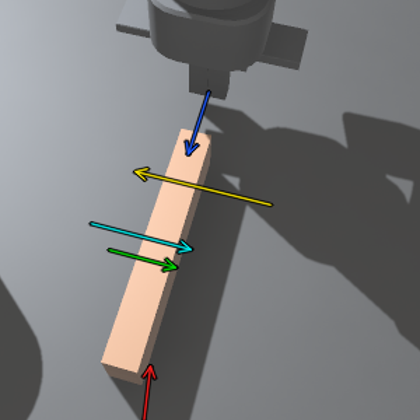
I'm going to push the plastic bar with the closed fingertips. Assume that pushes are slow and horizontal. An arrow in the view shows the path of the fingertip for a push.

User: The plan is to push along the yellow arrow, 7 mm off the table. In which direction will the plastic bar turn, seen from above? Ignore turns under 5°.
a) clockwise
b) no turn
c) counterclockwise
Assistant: c
